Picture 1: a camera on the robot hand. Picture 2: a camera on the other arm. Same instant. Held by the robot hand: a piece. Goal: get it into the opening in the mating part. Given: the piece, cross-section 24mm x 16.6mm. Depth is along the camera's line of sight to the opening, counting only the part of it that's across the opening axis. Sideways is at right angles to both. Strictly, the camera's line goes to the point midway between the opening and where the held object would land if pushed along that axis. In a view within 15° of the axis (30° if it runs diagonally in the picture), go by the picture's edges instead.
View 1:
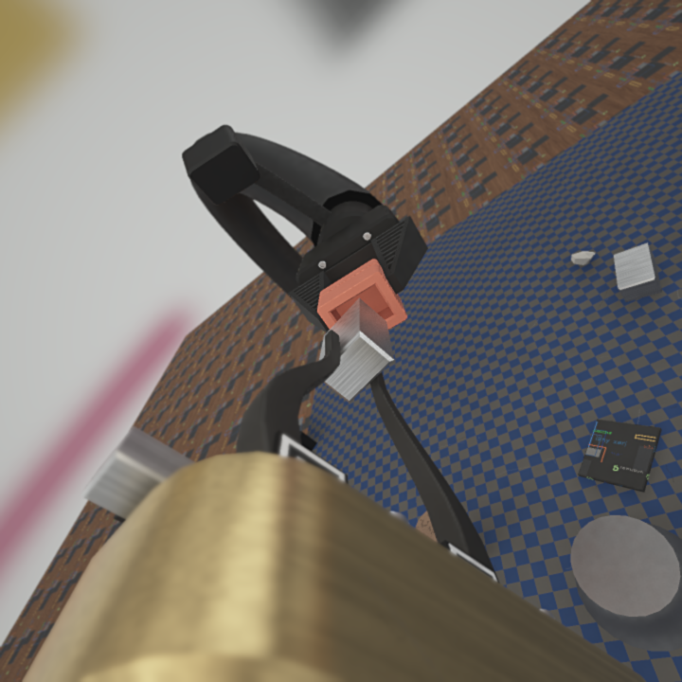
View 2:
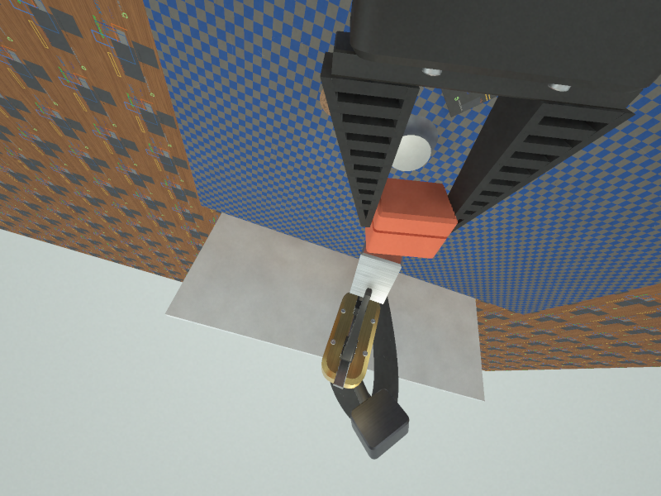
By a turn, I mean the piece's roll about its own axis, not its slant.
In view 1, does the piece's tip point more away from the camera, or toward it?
Away
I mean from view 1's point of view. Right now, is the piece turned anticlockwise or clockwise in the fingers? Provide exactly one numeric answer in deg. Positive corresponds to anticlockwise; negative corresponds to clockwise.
0
